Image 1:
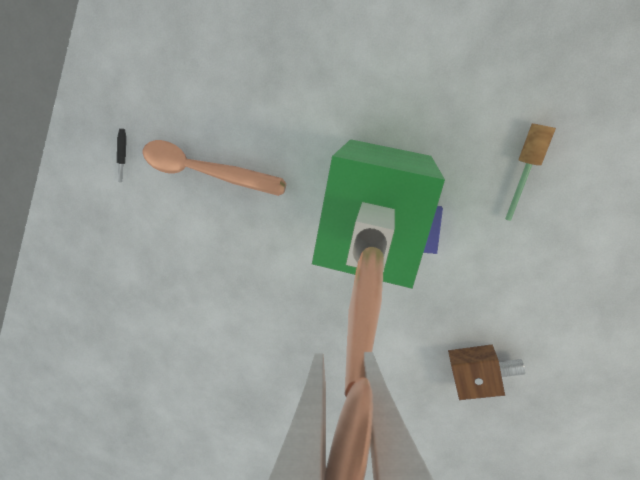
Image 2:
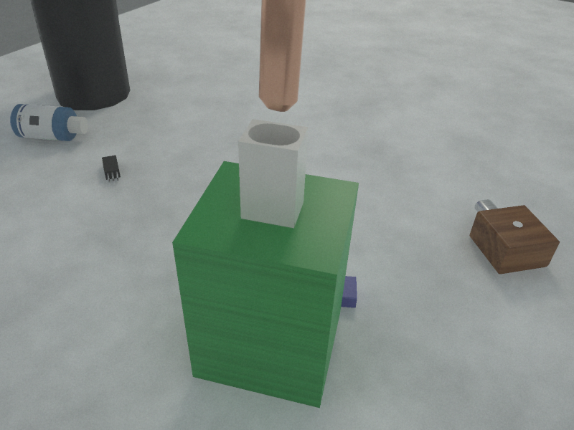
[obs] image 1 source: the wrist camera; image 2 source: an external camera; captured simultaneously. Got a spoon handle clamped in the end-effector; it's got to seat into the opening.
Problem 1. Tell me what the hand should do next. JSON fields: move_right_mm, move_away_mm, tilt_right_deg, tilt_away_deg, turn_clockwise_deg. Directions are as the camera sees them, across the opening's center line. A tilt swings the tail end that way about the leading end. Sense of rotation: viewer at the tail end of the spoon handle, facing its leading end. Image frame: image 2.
{"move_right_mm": -1.2, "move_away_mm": -1.2, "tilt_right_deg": -2, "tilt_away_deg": -1, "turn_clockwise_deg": -9}
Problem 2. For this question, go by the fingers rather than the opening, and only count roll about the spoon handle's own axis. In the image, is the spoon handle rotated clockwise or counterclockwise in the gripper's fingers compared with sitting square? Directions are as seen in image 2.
clockwise
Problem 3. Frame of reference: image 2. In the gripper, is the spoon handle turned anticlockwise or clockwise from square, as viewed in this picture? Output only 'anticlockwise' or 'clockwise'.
clockwise
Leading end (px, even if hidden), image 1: (370, 258)
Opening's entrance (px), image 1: (369, 247)
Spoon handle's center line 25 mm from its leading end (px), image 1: (367, 282)
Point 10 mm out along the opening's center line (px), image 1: (368, 255)
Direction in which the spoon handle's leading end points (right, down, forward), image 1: [0.17, -0.36, 0.92]
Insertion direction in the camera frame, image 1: [0.19, -0.33, 0.93]
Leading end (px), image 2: (277, 107)
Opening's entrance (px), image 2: (274, 134)
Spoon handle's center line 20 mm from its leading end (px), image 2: (280, 57)
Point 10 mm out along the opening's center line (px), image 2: (274, 111)
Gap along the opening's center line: 11.3 mm
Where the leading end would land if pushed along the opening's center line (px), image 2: (277, 132)
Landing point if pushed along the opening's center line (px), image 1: (372, 250)
